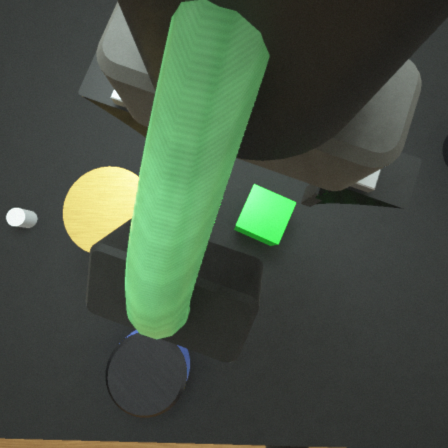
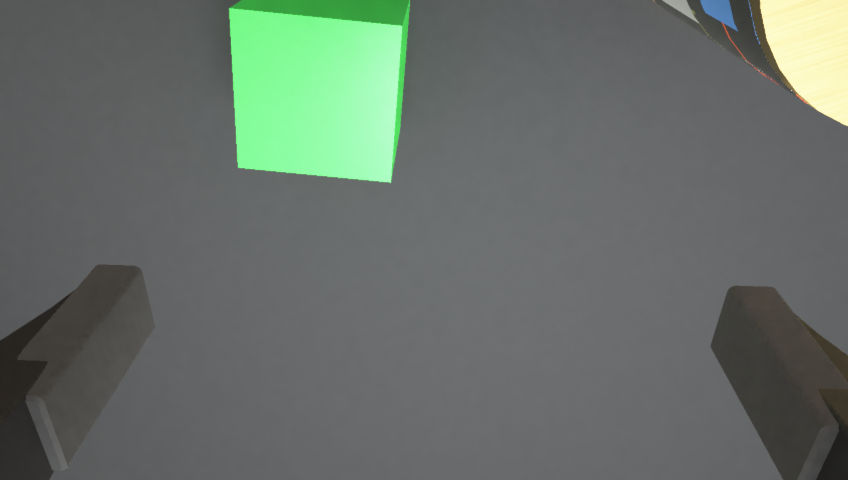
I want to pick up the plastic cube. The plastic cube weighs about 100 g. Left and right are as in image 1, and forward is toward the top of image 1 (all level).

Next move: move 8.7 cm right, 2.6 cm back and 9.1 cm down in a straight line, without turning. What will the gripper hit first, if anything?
Nothing
